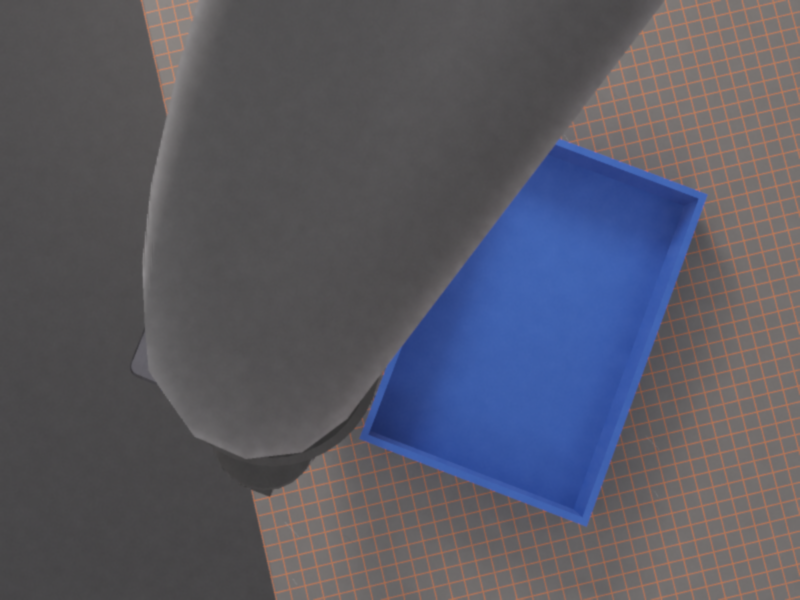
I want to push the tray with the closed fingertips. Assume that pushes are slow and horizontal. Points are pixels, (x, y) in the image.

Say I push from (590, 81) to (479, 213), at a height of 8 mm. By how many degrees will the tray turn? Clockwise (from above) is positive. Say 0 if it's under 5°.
-16
